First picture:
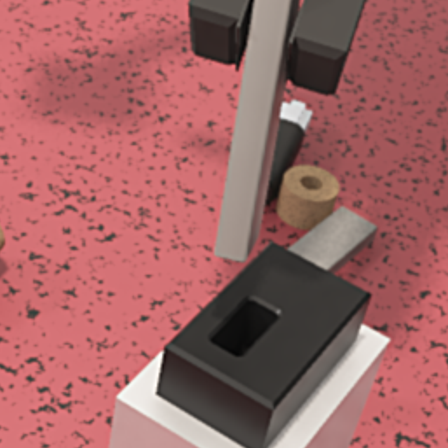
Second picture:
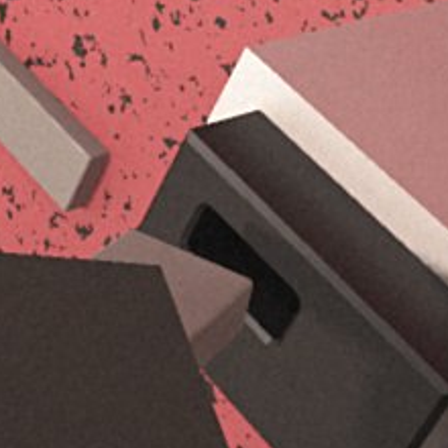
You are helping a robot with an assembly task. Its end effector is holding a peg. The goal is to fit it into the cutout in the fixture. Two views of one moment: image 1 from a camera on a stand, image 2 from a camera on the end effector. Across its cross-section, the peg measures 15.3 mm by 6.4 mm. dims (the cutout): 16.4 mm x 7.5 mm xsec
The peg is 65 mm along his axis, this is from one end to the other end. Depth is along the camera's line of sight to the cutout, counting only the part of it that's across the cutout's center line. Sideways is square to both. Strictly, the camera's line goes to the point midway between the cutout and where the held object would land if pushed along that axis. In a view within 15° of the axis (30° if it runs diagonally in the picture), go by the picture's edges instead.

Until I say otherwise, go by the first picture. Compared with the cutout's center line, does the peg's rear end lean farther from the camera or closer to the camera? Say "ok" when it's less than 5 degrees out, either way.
farther
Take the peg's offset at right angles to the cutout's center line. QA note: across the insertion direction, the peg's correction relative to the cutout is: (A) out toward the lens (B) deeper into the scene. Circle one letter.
A
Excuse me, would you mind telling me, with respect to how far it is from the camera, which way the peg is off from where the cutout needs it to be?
Too far from the camera
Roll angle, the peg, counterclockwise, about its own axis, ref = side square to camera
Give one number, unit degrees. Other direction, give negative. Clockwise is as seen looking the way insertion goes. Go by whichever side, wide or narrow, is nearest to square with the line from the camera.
-7.5
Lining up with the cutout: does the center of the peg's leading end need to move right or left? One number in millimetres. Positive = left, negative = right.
-5.4
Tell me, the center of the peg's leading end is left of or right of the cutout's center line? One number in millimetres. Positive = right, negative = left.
-5.4
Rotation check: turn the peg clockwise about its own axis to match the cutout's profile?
yes
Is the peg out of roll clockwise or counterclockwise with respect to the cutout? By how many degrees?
17.4 degrees counterclockwise
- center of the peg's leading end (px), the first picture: (236, 246)
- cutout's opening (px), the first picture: (245, 325)
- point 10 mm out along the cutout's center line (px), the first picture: (254, 289)
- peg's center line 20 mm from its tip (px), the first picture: (253, 148)
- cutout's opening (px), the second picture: (238, 273)
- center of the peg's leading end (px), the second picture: (184, 278)
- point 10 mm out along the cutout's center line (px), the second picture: (185, 293)
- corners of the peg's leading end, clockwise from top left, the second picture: (129, 226), (254, 279), (242, 332), (118, 276)
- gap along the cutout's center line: 16.1 mm
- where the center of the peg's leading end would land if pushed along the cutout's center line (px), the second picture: (271, 246)
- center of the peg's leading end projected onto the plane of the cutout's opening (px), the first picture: (223, 305)
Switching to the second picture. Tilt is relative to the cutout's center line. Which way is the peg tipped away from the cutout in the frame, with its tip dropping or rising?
rising
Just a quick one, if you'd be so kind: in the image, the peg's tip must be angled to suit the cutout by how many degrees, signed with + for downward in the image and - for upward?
+8.5°
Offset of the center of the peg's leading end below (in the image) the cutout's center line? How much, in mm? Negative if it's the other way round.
-1.6
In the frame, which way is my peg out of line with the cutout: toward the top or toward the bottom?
top
